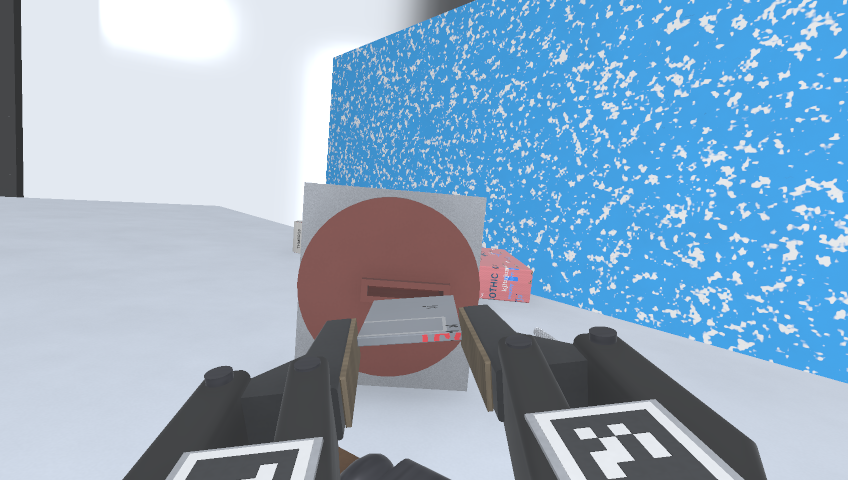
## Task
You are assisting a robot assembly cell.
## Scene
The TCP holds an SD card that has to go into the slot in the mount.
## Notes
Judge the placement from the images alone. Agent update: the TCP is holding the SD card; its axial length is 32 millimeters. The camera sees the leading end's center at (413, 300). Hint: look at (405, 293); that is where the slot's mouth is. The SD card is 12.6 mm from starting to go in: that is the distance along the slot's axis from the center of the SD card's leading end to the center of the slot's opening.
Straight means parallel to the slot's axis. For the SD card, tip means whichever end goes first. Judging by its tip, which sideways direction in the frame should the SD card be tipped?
Left
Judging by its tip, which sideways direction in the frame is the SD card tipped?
Right
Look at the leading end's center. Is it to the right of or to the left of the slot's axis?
right
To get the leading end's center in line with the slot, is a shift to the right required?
no
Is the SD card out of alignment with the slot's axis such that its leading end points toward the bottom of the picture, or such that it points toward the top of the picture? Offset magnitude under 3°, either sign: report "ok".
ok
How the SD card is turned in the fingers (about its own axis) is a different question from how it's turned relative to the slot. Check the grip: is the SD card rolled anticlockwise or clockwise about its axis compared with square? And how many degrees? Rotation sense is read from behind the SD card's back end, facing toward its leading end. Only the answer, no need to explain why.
clockwise, 0.5°
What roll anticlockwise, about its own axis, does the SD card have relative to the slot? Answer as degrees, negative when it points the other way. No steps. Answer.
9.4
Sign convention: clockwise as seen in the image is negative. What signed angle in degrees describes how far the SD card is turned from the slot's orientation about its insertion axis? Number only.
9.4
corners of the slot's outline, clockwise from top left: (367, 285), (443, 291), (442, 301), (366, 295)
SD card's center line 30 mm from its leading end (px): (409, 336)
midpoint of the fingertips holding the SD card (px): (409, 331)
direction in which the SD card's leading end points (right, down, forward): [0.04, -0.13, 0.99]
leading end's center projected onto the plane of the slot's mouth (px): (411, 291)
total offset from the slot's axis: 2.2 mm
